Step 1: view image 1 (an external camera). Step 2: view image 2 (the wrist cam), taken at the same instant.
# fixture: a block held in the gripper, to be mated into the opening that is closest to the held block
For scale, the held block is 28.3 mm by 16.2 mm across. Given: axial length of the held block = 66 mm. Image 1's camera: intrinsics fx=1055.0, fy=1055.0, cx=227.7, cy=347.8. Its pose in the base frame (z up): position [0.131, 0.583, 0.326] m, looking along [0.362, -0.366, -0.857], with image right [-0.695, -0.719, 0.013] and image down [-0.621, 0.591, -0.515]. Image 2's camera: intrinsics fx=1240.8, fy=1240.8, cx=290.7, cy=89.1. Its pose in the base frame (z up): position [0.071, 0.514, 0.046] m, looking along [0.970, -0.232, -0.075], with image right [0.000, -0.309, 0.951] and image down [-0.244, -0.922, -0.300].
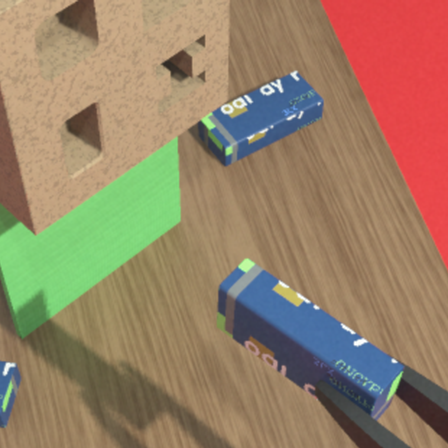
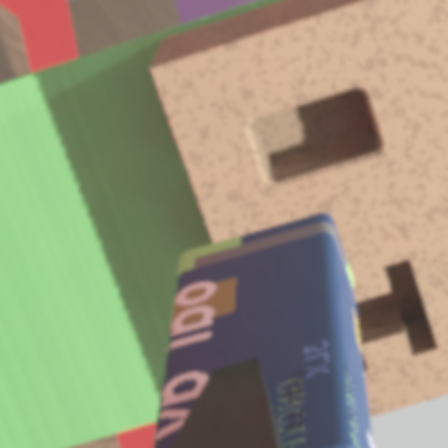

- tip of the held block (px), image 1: (231, 293)
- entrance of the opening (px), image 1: (83, 141)
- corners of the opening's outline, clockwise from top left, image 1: (61, 126), (97, 102), (104, 155), (70, 178)
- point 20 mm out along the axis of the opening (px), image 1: (118, 171)
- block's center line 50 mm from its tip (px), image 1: (345, 373)
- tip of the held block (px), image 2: (266, 270)
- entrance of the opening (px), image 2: (315, 137)
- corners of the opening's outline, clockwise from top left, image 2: (247, 122), (362, 86), (382, 151), (269, 186)
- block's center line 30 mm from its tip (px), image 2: (266, 364)
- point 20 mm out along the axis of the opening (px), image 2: (316, 161)
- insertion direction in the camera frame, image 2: [0.00, -0.24, 0.97]
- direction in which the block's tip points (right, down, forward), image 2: [-0.01, -0.35, 0.94]
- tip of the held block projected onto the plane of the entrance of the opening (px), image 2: (273, 138)
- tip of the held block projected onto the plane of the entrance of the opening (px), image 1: (80, 162)

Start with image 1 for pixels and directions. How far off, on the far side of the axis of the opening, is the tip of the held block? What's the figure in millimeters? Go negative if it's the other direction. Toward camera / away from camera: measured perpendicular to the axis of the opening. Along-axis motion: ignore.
7.6

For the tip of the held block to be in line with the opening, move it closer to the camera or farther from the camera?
closer

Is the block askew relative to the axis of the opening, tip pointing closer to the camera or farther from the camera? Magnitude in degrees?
closer, 4.0 degrees

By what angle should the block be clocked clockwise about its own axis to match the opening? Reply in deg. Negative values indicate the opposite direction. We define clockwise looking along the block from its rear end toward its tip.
-0.7

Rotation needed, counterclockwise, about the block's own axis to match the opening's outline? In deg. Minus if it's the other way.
0.7
